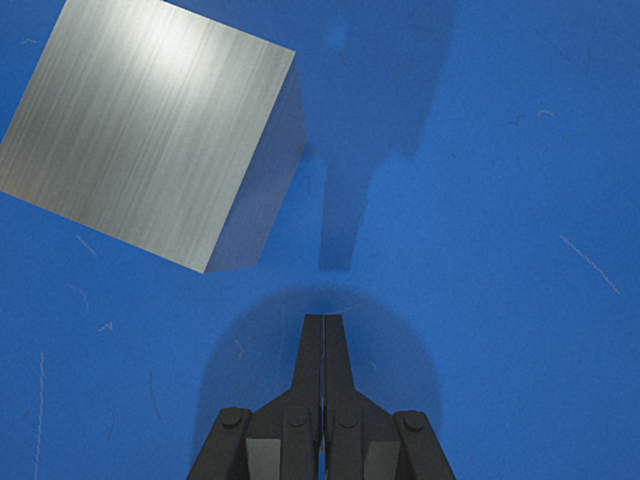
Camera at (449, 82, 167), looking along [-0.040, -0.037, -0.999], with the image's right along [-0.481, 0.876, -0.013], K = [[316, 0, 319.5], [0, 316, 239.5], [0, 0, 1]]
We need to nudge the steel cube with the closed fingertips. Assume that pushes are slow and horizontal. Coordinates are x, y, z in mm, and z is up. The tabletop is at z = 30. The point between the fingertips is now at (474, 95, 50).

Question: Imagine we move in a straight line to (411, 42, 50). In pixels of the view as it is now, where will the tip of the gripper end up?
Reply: (280, 119)

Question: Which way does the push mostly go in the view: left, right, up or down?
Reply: up

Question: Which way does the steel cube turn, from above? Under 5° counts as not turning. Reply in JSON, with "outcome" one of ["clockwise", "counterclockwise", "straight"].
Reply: {"outcome": "counterclockwise"}
